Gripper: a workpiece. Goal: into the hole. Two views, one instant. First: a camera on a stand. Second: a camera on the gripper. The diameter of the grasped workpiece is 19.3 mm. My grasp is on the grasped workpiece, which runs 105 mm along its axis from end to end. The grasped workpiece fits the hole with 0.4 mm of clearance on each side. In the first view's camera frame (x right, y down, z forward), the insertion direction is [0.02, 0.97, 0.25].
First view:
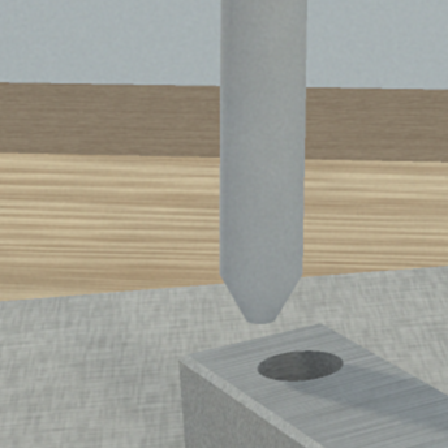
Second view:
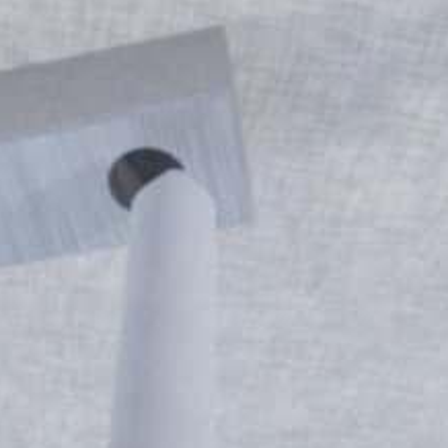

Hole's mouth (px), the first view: (300, 365)
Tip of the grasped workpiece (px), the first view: (260, 319)
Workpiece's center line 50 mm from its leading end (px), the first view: (262, 114)
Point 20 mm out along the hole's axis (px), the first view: (295, 284)
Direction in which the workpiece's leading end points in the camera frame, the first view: [-0.05, 0.96, 0.26]
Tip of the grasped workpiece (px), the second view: (175, 181)
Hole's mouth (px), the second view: (147, 182)
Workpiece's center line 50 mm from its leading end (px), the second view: (167, 336)
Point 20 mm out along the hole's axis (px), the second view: (146, 230)
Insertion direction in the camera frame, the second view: [-0.03, -0.71, 0.70]
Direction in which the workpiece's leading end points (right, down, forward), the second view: [0.01, -0.75, 0.66]
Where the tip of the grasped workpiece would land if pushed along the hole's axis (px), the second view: (174, 157)
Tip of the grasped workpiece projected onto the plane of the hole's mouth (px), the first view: (263, 360)
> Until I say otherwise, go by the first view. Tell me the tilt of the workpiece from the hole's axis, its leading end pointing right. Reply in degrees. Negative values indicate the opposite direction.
-4
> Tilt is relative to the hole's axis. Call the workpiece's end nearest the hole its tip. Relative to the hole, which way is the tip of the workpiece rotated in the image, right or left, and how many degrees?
Left, 4 degrees
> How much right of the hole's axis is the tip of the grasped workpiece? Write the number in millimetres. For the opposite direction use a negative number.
-8.6
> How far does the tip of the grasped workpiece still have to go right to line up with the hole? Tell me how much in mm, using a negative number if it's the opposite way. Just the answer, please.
8.6
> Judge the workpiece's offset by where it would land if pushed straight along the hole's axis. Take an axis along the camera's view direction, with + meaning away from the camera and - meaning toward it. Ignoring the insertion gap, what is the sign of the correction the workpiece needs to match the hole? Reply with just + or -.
-
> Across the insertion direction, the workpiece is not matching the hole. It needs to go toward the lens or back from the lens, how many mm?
Toward the lens, 5.2 mm.
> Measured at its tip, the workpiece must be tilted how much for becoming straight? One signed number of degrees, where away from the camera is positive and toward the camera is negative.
-2°
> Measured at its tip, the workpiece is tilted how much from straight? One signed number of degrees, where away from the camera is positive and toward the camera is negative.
+2°
